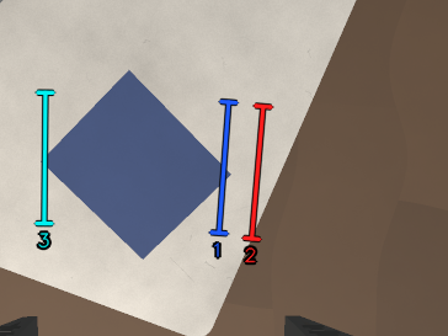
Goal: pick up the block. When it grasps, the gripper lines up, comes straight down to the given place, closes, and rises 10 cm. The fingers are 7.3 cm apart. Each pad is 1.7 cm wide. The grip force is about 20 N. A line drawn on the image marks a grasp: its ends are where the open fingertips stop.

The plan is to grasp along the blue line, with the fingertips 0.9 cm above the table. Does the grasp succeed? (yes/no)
no
